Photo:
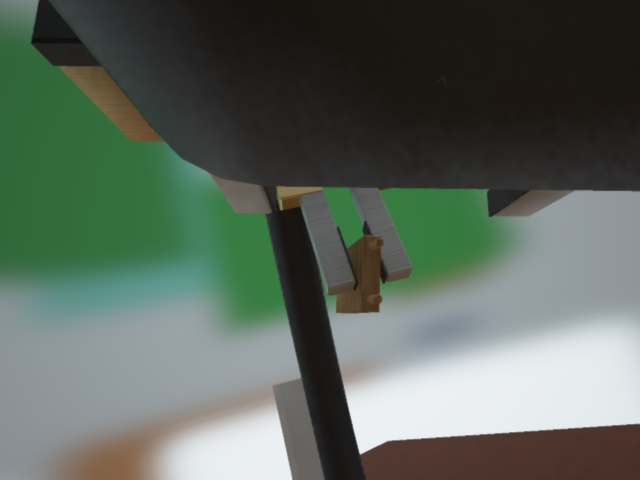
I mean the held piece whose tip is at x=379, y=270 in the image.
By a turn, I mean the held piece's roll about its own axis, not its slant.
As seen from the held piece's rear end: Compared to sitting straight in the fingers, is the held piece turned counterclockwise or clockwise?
counterclockwise

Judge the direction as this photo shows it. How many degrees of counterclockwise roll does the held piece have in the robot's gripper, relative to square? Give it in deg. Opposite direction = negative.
-16.7

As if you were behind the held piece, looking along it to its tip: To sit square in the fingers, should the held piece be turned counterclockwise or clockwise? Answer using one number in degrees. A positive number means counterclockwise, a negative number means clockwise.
-16.7

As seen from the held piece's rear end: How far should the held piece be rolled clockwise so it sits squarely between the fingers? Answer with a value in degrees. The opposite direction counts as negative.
16.7
